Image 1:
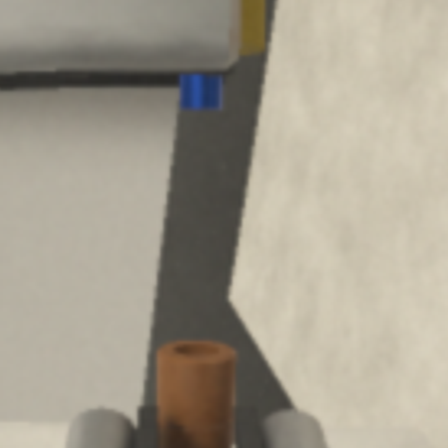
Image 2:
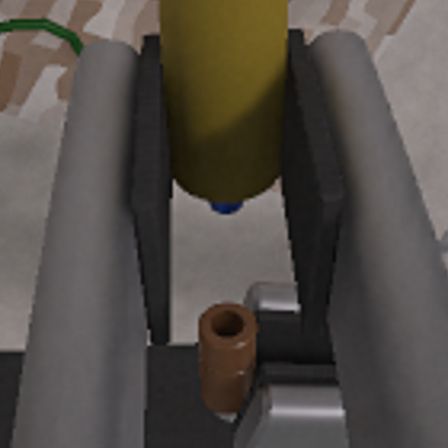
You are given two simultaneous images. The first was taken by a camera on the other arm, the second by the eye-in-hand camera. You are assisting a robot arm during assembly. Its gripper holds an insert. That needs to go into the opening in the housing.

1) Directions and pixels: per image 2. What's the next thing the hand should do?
It's lined up and straight, so push it straight in.
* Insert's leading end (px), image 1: [200, 109]
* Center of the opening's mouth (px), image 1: [196, 349]
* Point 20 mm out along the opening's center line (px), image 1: [199, 187]
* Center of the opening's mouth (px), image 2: [227, 324]
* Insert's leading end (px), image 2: [226, 202]
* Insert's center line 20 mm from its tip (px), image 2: [224, 86]
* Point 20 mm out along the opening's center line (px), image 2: [226, 246]
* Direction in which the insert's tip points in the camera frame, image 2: [0.04, 0.85, 0.53]
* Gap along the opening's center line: 29.3 mm
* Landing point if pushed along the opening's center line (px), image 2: [227, 324]
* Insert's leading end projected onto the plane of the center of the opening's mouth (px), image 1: [196, 349]
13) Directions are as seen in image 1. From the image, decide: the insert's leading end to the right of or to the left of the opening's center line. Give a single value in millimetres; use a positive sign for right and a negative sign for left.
0.0
